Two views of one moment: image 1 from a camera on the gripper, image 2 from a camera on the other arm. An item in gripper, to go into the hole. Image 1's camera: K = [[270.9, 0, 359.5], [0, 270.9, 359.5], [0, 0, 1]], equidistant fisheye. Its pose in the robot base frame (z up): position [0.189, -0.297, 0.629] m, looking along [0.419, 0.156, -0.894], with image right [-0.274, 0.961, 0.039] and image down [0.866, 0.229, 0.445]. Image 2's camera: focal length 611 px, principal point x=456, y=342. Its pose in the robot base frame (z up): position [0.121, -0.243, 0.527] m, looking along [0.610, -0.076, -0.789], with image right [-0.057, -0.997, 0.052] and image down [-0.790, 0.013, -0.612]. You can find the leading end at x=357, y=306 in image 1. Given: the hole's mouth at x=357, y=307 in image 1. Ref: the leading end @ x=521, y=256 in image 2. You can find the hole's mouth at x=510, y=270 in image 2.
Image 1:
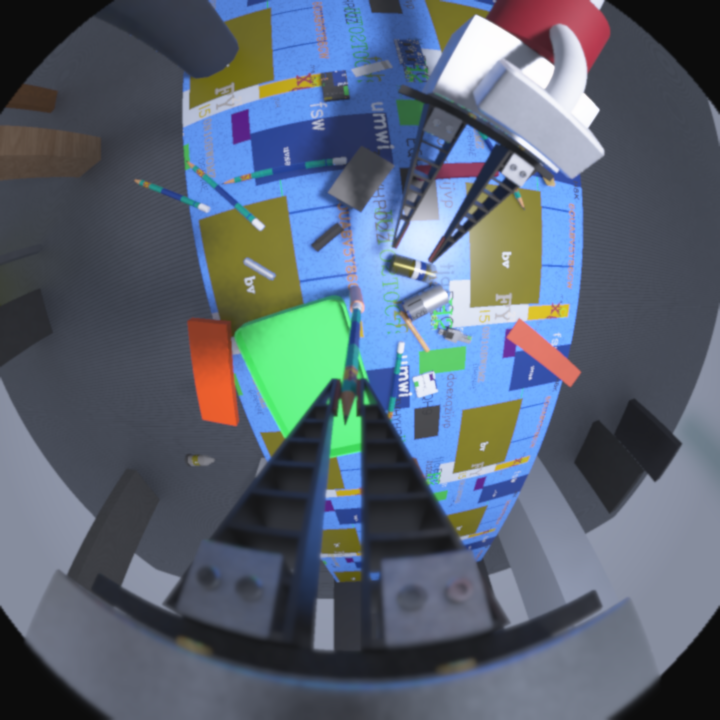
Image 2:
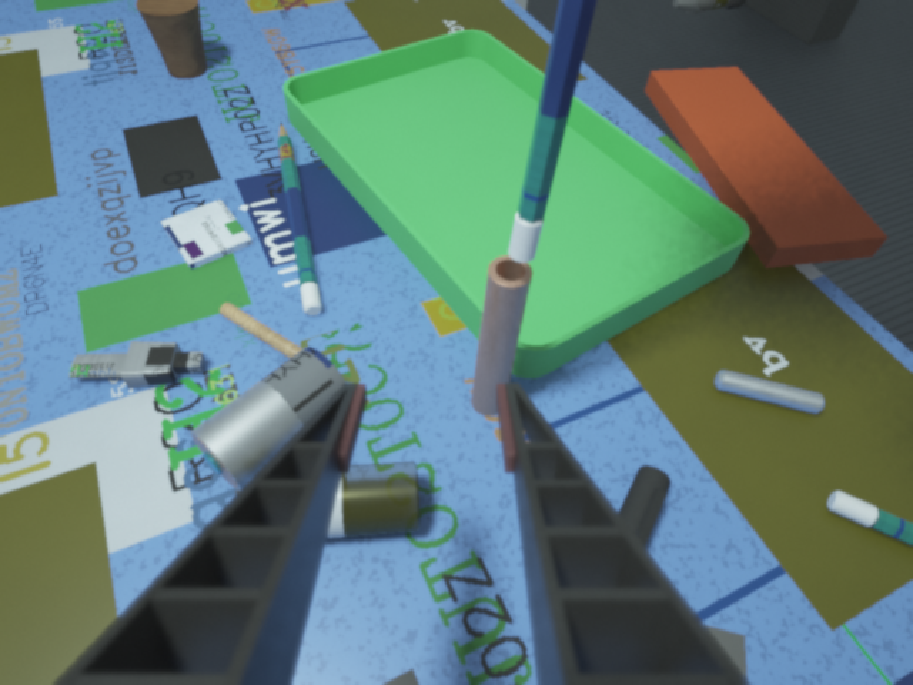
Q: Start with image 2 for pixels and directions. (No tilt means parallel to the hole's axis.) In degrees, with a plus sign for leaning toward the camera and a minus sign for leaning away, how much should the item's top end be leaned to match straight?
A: +4°
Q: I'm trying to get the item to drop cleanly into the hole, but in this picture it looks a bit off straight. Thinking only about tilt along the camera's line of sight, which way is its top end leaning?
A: Away from the camera
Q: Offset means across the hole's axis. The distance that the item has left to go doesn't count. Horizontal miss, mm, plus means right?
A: 2.3 mm
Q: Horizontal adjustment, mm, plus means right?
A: -2.3 mm
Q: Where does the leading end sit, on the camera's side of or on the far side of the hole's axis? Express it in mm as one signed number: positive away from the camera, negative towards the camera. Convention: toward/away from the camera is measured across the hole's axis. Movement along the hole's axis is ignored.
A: -3.8
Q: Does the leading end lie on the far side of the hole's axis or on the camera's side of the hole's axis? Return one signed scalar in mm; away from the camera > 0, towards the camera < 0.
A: -3.8
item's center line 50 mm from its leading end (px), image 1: x=354, y=328
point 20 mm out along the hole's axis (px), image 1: x=357, y=314
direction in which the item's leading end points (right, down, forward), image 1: [0.02, -0.49, 0.87]
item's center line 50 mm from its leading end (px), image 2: x=559, y=83
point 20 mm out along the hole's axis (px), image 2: x=519, y=218
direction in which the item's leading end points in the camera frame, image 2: [-0.09, 0.67, 0.74]
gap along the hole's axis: 9.9 mm
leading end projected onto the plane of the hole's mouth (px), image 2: x=516, y=280
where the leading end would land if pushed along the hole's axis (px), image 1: x=356, y=303
